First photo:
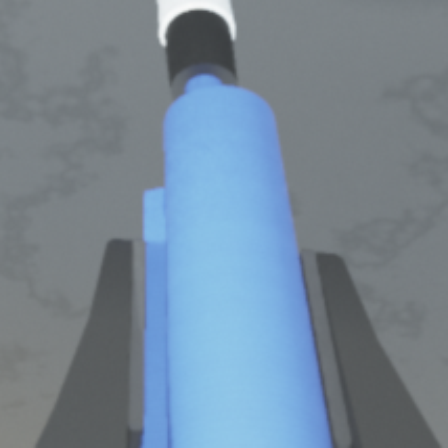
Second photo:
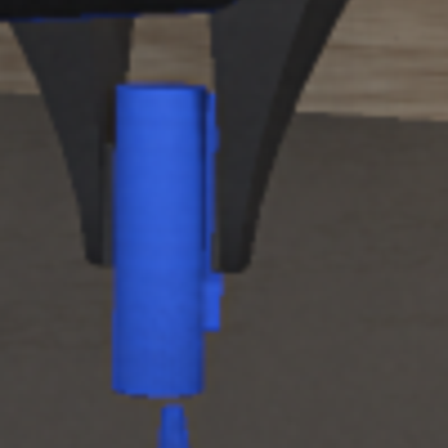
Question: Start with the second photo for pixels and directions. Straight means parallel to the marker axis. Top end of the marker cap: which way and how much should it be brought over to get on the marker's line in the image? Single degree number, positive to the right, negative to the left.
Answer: -2°
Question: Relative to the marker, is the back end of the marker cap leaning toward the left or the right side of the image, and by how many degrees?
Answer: Toward the right side, 2 degrees
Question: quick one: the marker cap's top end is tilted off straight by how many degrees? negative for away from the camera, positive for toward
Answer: -2°
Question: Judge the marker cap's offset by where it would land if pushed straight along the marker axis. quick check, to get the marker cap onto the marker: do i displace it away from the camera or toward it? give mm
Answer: away from the camera, 4.7 mm
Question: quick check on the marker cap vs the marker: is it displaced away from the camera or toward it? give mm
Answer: toward the camera, 4.7 mm
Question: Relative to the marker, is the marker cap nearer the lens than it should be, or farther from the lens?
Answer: Nearer
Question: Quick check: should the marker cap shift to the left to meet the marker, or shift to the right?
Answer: It should shift to the right.
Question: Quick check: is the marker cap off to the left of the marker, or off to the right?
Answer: It's off to the left.
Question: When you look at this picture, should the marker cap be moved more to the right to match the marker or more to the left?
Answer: right
